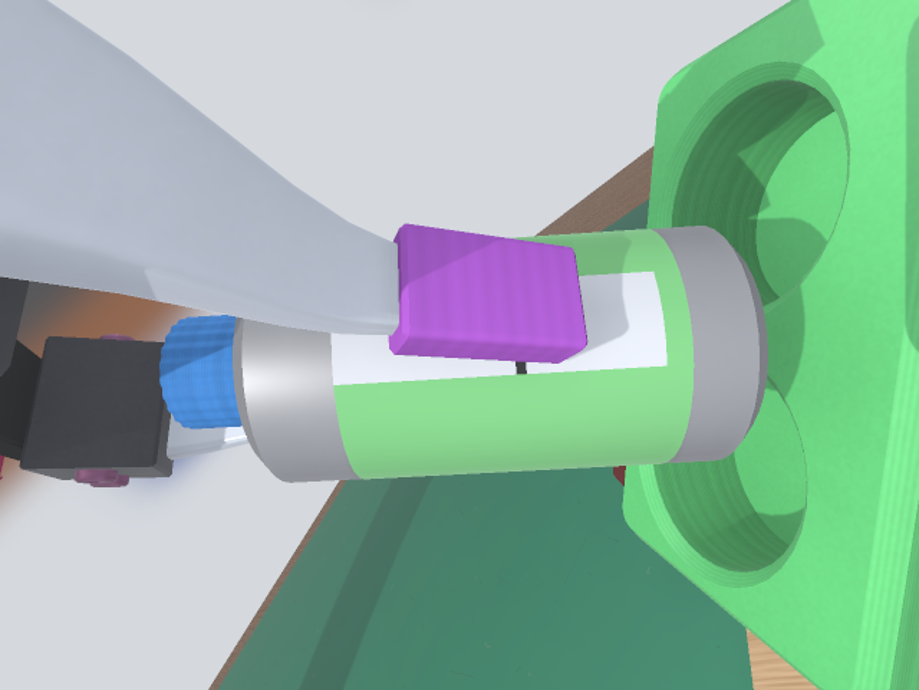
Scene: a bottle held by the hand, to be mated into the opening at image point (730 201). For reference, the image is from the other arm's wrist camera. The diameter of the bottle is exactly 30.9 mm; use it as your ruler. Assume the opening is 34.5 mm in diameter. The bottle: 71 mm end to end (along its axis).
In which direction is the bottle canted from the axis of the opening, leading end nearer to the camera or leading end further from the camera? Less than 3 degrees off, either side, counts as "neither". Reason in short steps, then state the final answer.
If it were straight, the bottle would be seen about 51° from end-on
It's seen about 66° from end-on
Its tail end leans 66 - 51 = 15° further from the camera, so its leading end points nearer to the camera
So: Nearer
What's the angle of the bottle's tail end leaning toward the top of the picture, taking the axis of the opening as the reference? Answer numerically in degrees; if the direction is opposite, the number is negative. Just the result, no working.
-8
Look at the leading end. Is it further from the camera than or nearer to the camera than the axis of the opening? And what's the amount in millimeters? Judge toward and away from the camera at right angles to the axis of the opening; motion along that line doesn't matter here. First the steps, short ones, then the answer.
Leading end at (711, 342), opening at (730, 201)
Gap along the axis ≈ 10.1 mm
Pushed straight in, it lands at (773, 343)
Its miss has a component of 66.5 px nearer to the camera
Scale that way ≈ 5.2 px/mm
Offset = 66.5 / 5.2 = 12.8 mm
So: Nearer, 12.8 mm
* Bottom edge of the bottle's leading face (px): (709, 436)
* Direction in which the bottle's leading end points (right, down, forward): [1.00, -0.06, -0.03]
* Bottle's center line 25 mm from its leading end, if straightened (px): (537, 337)
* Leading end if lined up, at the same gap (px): (673, 195)
